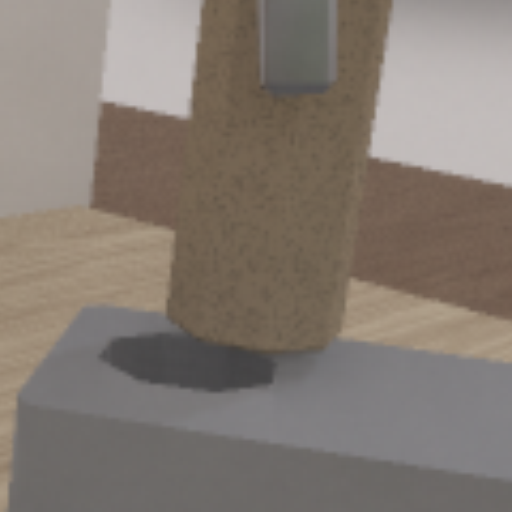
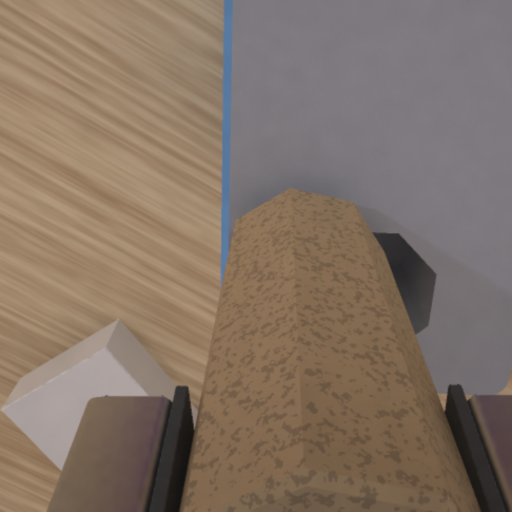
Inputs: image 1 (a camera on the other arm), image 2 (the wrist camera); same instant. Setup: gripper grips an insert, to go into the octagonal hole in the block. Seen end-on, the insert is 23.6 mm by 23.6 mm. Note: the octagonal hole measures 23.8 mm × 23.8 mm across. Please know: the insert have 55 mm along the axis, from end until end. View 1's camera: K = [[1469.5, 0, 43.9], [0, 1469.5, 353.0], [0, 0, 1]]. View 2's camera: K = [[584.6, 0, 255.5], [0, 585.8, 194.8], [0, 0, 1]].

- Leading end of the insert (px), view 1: (252, 328)
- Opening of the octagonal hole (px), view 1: (188, 361)
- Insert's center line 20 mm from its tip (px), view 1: (271, 192)
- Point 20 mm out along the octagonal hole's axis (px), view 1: (205, 220)
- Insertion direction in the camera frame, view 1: [-0.09, 0.95, 0.31]
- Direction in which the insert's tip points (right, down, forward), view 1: [-0.09, 0.95, 0.31]
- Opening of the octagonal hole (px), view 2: (361, 297)
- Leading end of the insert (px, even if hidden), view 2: (302, 261)
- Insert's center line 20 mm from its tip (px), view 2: (308, 333)
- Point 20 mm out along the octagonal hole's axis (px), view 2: (380, 372)
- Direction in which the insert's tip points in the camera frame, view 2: [0.04, -0.35, 0.94]
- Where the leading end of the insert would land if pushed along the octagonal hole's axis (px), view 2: (302, 252)
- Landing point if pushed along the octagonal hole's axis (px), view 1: (250, 348)
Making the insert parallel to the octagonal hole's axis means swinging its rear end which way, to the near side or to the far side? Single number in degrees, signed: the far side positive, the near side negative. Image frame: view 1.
0
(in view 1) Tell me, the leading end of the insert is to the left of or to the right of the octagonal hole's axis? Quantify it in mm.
Right, 8.4 mm
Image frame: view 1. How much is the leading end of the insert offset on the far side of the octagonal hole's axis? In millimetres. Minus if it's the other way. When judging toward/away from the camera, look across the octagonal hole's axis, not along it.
9.9
